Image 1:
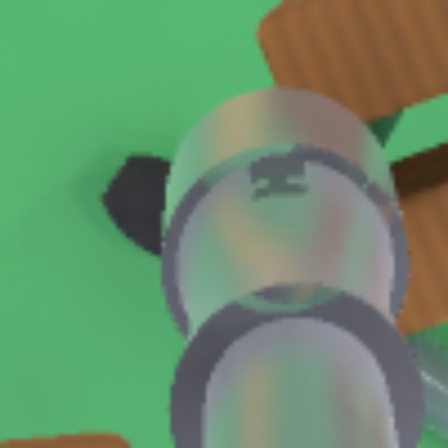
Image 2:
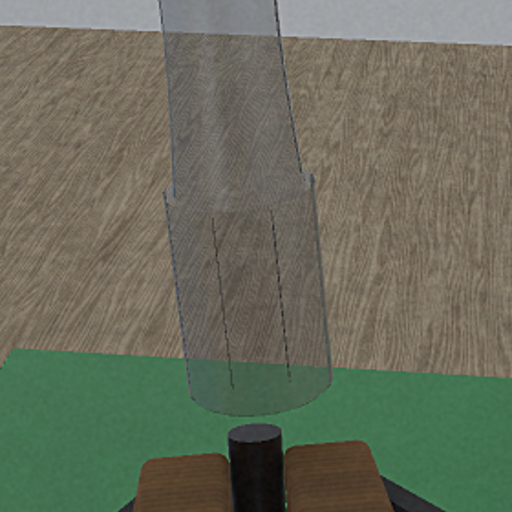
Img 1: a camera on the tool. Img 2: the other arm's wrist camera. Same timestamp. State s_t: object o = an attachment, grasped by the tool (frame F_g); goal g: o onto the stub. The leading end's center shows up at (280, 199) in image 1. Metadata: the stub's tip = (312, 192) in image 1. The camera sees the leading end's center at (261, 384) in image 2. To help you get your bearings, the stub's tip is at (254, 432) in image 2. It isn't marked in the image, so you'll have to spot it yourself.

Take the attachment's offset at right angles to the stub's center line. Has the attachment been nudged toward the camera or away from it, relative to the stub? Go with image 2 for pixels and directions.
Away from it
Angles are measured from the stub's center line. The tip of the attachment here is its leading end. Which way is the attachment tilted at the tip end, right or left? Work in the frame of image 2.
Right
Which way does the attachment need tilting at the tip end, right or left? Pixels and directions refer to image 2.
Left
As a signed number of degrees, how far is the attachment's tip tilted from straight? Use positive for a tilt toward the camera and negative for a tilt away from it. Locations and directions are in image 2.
-8°
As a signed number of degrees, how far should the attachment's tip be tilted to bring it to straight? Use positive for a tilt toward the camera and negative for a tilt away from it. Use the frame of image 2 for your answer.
+8°
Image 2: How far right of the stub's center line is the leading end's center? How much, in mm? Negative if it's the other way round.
1.0
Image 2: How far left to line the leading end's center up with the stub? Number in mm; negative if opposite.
1.0
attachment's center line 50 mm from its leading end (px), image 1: (295, 388)
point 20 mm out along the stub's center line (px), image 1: (272, 259)
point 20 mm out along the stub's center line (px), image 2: (240, 230)
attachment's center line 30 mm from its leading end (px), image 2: (227, 85)
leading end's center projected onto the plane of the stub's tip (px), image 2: (264, 427)
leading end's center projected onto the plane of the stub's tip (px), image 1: (288, 185)
